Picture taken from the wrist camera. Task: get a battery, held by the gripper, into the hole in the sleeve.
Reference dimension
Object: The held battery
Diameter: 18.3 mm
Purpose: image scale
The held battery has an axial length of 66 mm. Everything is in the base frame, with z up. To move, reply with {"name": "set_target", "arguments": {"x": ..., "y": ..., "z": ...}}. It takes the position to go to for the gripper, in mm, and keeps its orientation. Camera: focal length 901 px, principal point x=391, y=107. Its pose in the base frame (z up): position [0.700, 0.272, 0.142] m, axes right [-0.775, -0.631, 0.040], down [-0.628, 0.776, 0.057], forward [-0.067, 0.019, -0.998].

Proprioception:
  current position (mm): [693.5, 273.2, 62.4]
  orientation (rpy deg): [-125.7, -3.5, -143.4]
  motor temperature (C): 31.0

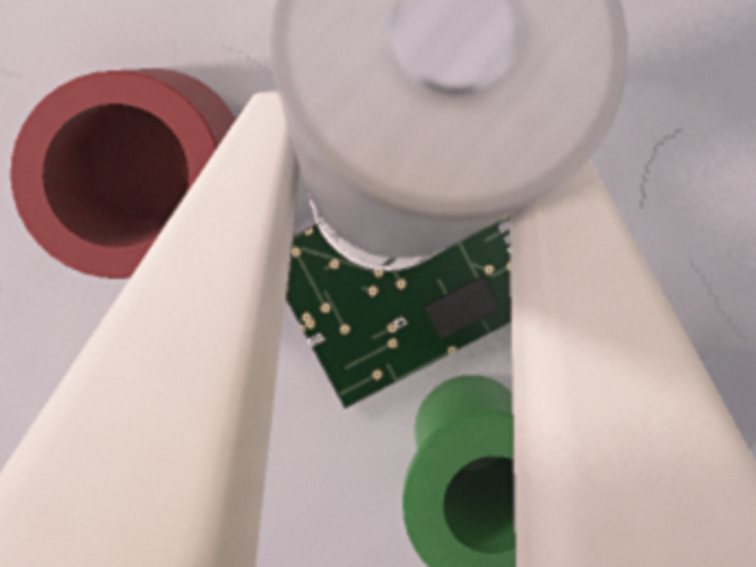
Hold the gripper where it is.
{"name": "set_target", "arguments": {"x": 693.5, "y": 273.2, "z": 62.4}}

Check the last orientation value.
[-125.7, -3.5, -143.4]
